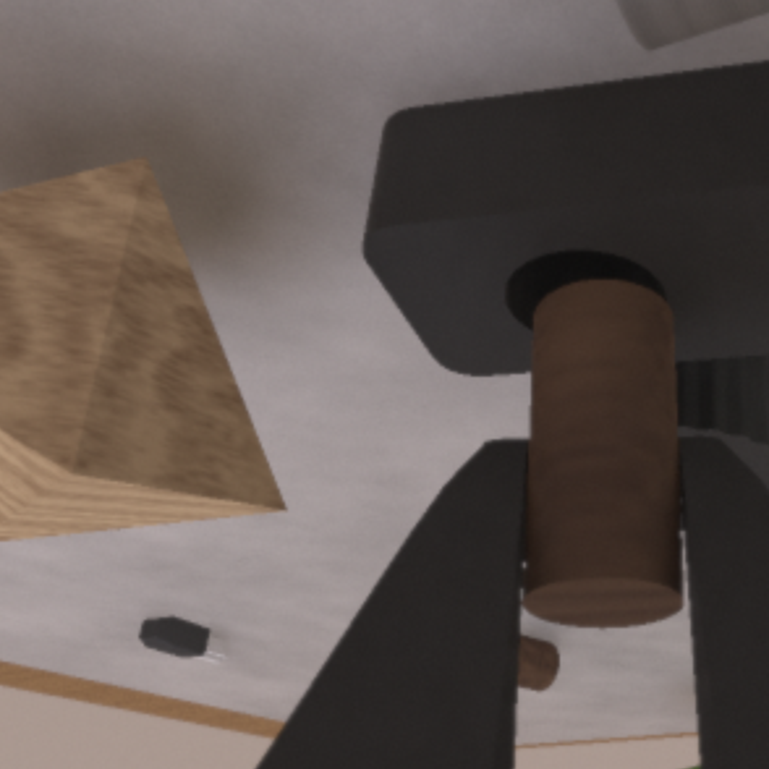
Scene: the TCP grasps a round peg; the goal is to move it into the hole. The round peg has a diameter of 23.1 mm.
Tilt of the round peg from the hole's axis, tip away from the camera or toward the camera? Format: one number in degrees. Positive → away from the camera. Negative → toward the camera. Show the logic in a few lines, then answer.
If it were straight, the round peg would be seen about 56° from end-on
It's seen about 55° from end-on
Its rear end leans 56 - 55 = 1° toward the camera, so its tip points away from the camera
Answer: 1

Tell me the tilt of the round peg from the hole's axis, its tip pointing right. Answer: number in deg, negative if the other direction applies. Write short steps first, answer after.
Tip at (603, 322)
30 mm back along its center line: (603, 486)
If it were straight, that would be at (597, 488)
The difference has a component of 6.5 px right
At about 6.59 px/mm, that's 6.5 / 6.59 = 1.0 mm
Its rear end leans asin(1.0 / 30) = 2° that way, so its tip points left
Answer: -2

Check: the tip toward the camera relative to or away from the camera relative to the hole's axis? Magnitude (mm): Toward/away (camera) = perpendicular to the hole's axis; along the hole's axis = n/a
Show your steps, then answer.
Tip at (603, 322), hole at (585, 300)
Gap along the axis ≈ 2.5 mm
Pushed straight in, it lands at (604, 310)
Its miss has a component of 8.2 px away from the camera
Scale that way ≈ 3.49 px/mm
Offset = 8.2 / 3.49 = 2.3 mm
Answer: 2.3 mm away

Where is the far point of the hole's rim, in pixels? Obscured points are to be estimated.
(584, 344)

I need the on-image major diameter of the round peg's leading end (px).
139

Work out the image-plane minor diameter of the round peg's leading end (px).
81

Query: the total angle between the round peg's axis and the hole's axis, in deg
2
